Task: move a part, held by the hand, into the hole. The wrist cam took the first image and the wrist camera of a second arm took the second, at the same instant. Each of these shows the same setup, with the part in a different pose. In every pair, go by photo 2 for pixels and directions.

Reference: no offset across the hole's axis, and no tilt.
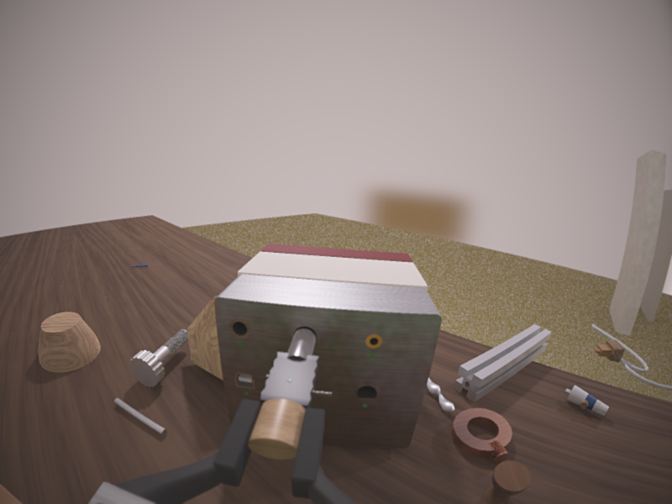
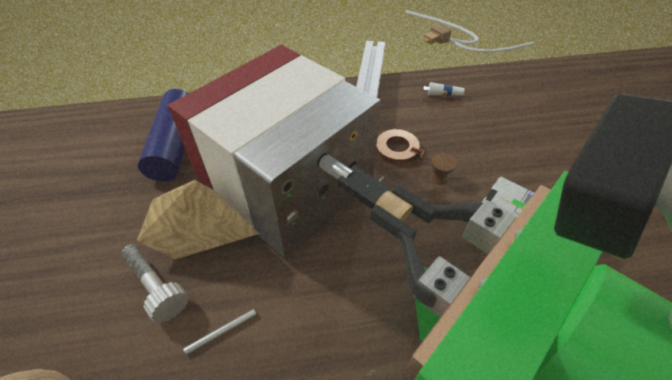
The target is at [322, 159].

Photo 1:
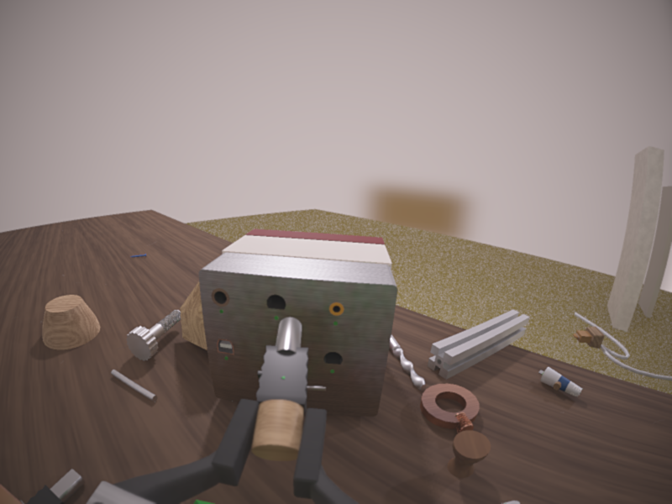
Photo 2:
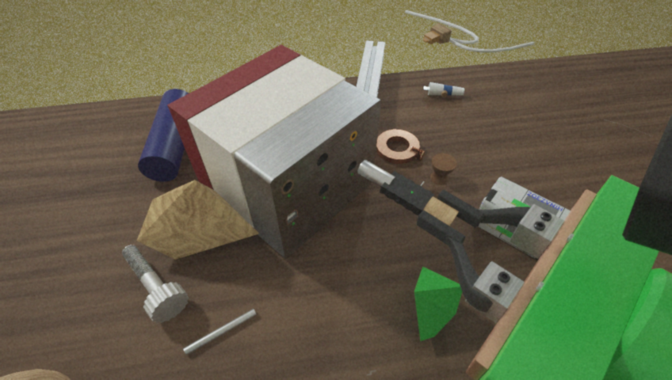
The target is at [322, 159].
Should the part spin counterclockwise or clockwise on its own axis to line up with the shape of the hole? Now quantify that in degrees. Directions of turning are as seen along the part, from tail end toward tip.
Counterclockwise, 1°

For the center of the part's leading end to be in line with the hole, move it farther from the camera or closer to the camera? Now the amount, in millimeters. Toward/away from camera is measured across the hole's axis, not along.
Closer, 5.8 mm
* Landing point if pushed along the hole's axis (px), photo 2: [334, 149]

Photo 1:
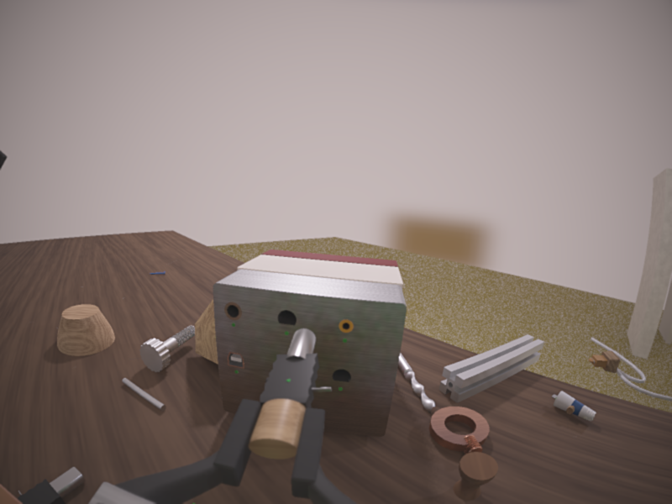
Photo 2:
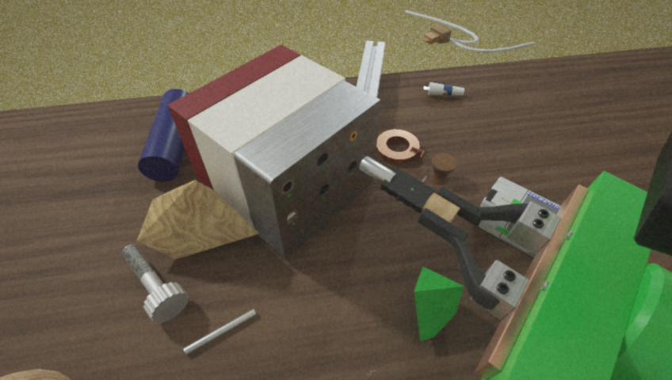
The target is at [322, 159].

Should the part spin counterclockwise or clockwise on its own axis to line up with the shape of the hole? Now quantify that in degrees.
Clockwise, 9°

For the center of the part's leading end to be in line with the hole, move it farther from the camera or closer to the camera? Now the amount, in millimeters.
Closer, 6.4 mm
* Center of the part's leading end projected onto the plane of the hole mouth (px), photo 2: [337, 146]

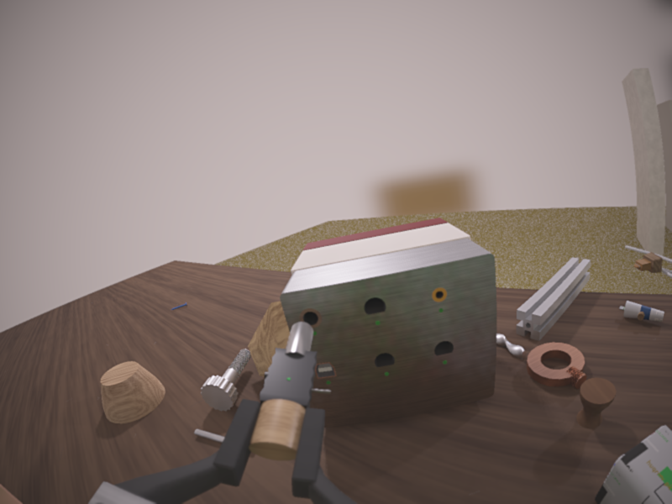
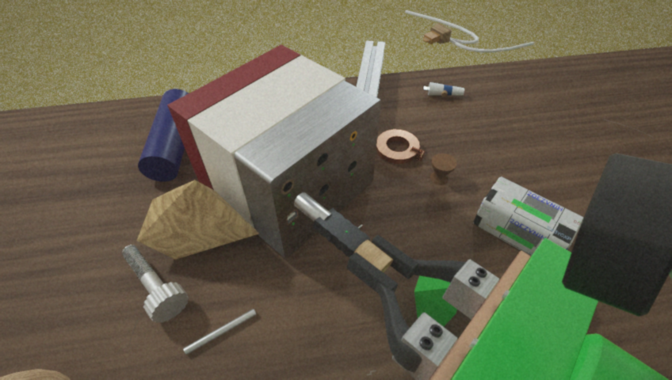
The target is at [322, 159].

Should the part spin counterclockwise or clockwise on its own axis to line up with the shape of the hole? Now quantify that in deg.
Counterclockwise, 15°

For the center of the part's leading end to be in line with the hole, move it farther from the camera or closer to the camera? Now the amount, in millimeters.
Farther, 16.1 mm
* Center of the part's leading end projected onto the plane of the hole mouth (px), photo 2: [285, 188]

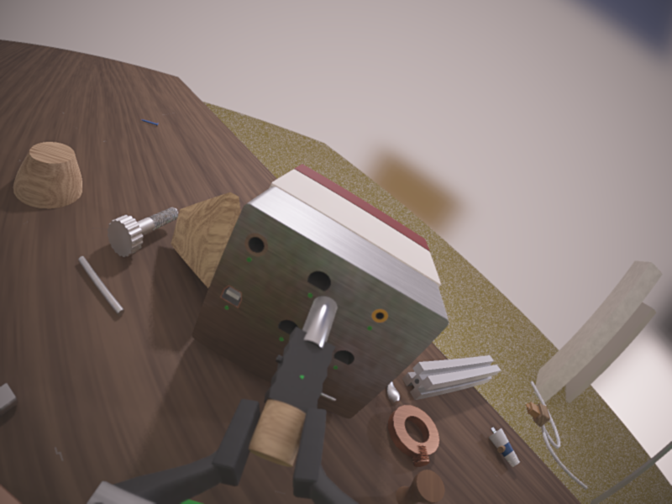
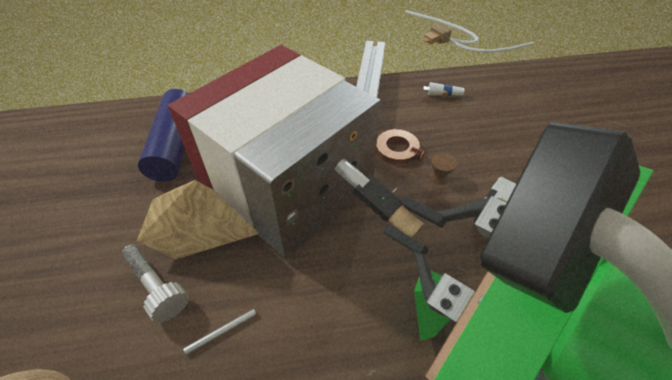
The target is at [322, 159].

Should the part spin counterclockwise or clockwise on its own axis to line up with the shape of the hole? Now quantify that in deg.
0°

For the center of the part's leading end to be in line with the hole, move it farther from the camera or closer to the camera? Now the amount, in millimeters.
Closer, 5.0 mm
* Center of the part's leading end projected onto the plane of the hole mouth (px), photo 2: [329, 157]

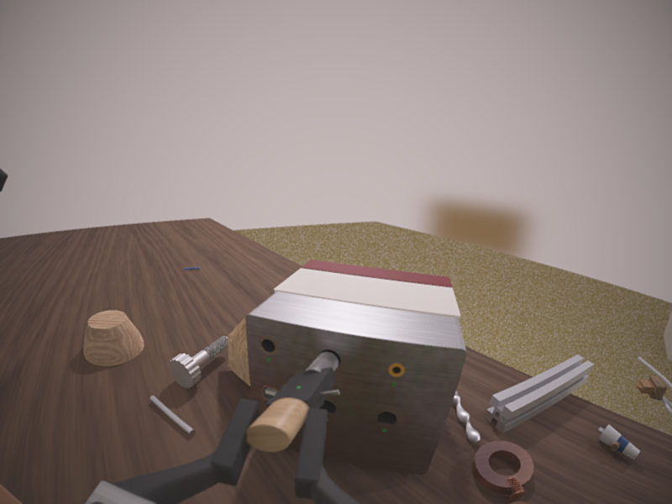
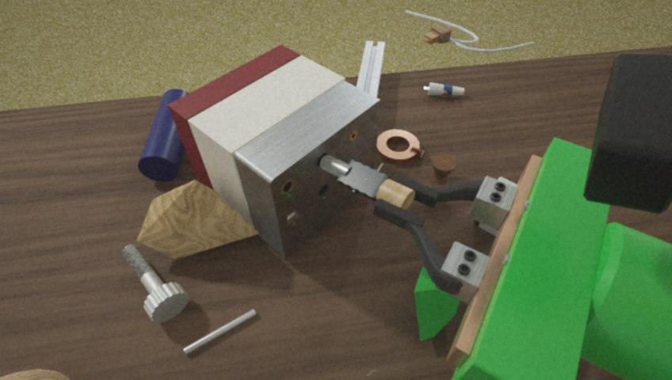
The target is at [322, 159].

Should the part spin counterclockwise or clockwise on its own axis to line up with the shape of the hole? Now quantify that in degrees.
Clockwise, 23°

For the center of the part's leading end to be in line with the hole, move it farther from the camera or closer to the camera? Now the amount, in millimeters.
Farther, 0.1 mm
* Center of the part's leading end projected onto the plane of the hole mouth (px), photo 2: [322, 160]
